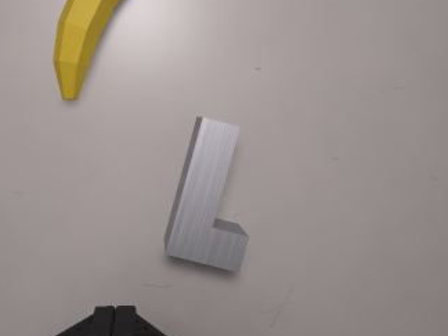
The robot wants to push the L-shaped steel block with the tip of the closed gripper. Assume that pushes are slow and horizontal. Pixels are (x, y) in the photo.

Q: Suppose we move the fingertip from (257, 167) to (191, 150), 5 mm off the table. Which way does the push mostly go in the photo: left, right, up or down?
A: left

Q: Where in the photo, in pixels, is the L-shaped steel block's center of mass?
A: (204, 199)

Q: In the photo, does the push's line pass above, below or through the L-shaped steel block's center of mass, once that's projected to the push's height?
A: Above it

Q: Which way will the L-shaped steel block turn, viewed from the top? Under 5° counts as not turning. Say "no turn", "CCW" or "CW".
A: CCW
